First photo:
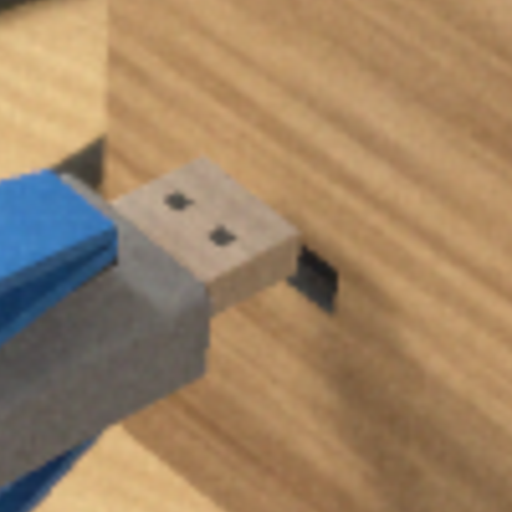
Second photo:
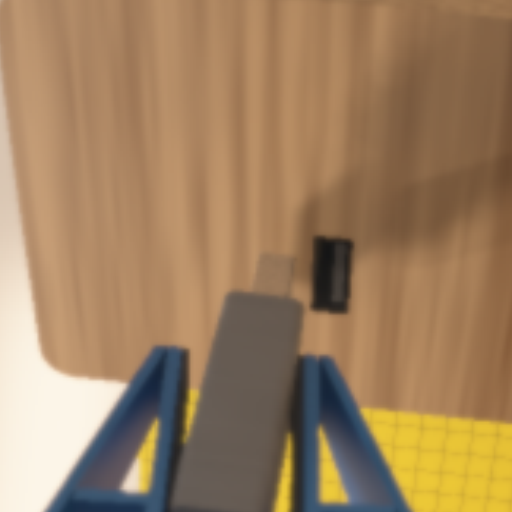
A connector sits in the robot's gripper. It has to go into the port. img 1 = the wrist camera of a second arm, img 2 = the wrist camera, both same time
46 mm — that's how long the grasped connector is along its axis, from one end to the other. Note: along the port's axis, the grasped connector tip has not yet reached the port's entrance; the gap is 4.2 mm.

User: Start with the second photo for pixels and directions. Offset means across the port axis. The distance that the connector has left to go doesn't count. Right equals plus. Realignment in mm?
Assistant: 6.8 mm
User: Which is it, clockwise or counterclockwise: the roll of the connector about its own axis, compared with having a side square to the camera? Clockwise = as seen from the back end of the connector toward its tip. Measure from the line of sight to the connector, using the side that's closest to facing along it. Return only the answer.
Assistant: counterclockwise
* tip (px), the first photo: (251, 212)
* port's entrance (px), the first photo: (284, 256)
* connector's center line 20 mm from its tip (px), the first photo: (58, 313)
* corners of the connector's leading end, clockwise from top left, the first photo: (204, 153), (303, 231), (298, 273), (201, 195)
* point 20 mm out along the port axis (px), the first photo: (98, 355)
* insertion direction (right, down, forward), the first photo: [0.76, -0.39, 0.51]
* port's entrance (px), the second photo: (331, 276)
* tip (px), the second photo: (275, 289)
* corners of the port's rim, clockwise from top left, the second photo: (313, 235), (353, 239), (348, 315), (310, 311)
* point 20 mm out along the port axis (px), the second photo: (313, 378)
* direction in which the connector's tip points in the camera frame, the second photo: [0.13, -0.71, 0.69]
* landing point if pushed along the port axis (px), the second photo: (279, 269)
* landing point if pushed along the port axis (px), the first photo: (290, 192)
